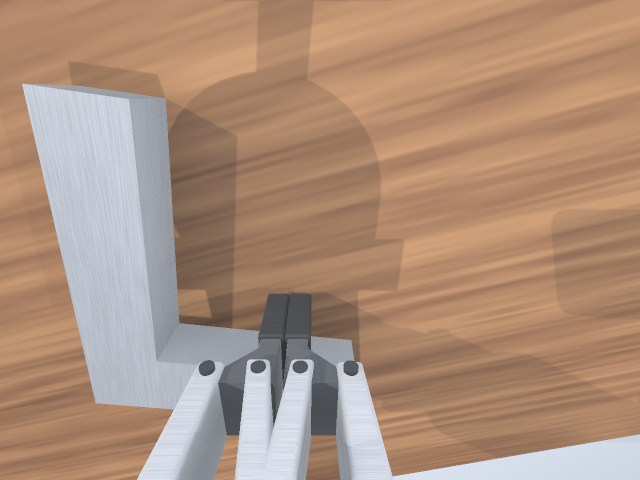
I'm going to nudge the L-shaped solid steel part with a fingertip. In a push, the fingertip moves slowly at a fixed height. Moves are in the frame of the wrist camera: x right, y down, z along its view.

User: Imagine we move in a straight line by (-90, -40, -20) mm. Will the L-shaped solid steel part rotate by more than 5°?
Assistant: Yes.

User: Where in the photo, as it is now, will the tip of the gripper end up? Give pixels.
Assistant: (40, 223)

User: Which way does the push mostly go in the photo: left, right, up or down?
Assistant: left
